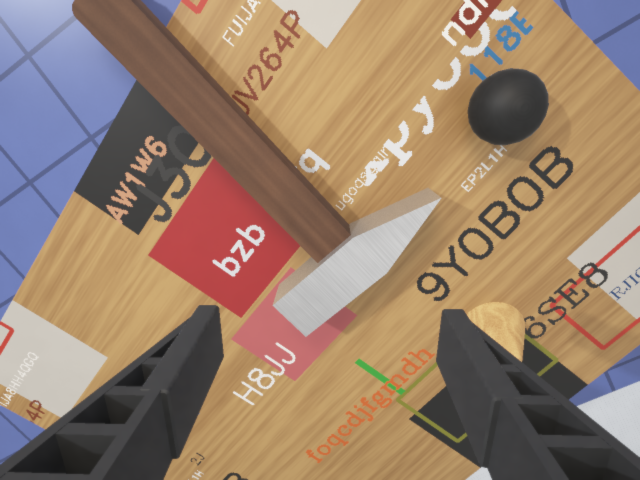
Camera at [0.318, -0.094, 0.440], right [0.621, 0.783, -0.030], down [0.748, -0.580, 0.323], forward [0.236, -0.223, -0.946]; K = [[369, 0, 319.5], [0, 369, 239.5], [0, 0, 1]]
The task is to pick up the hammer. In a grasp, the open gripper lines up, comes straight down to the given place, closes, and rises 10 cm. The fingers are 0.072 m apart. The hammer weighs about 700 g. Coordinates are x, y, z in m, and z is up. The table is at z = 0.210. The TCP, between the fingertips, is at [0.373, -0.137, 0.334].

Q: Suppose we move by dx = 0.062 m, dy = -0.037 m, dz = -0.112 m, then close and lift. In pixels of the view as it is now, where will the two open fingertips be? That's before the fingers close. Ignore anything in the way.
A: [290, 331] and [395, 333]

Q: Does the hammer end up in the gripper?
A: No

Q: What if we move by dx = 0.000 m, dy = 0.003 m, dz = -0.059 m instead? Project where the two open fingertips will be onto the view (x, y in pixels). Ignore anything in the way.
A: [260, 261] and [409, 263]

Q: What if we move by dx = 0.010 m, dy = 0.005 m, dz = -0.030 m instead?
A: [267, 301] and [442, 304]
